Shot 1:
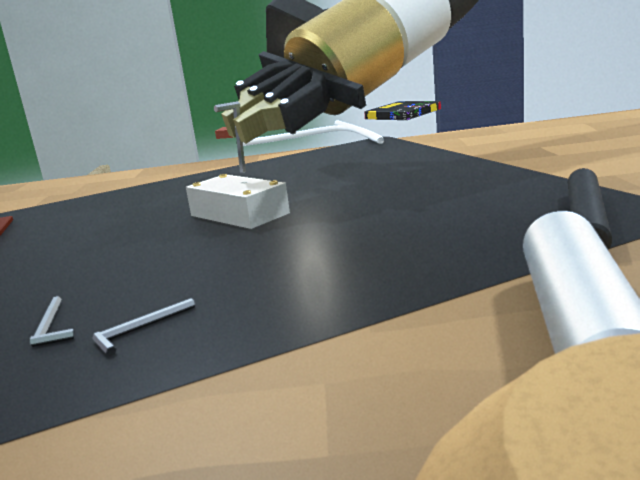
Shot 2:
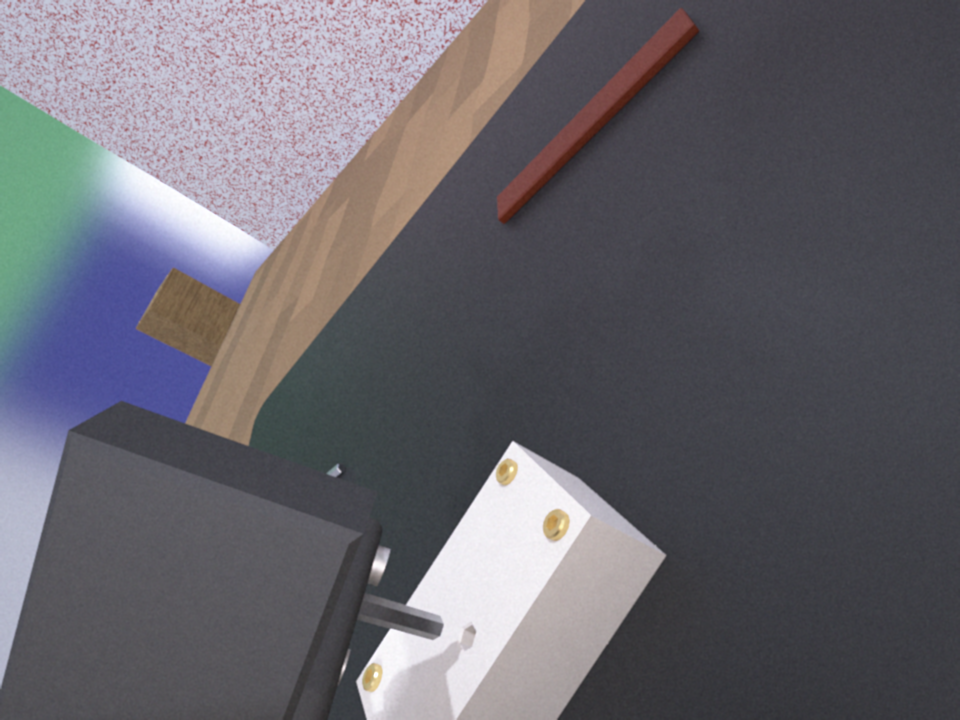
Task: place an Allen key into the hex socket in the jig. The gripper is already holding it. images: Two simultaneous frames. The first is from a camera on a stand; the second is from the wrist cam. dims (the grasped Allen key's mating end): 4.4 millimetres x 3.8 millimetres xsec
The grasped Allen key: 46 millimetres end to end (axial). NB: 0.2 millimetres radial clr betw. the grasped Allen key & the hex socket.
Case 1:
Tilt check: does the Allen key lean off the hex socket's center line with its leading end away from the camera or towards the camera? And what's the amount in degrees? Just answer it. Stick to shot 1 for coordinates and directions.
1° away
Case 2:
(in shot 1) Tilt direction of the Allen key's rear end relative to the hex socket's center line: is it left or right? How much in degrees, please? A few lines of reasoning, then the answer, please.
Leading end at (242, 171)
30 mm back along its center line: (238, 126)
If it were straight, that would be at (235, 126)
The difference has a component of 2.4 px right
At about 1.56 px/mm, that's 2.4 / 1.56 = 1.5 mm
Its rear end leans asin(1.5 / 30) = 3° that way, so its leading end points left
Answer: 3° right
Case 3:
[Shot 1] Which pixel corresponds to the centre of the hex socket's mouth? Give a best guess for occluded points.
(243, 182)
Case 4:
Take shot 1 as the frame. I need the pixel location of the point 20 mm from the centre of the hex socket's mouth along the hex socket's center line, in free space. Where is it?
(239, 152)
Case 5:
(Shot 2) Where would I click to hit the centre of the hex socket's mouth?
(466, 637)
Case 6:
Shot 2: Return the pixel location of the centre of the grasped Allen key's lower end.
(437, 628)
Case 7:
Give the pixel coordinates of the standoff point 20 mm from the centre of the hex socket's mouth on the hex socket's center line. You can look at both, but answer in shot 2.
(378, 604)
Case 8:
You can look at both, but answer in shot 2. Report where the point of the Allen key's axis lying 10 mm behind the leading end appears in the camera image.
(392, 615)
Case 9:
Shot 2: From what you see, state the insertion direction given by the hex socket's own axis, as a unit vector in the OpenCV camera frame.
[0.76, 0.47, 0.45]
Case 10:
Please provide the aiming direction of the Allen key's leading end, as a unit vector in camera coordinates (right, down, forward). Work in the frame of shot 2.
[0.78, 0.42, 0.47]
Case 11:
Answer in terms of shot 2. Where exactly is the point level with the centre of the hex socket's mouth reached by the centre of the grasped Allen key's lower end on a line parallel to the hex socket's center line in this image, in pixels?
(467, 639)
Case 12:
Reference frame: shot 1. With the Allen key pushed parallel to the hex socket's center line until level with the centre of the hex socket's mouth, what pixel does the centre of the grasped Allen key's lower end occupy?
(244, 182)
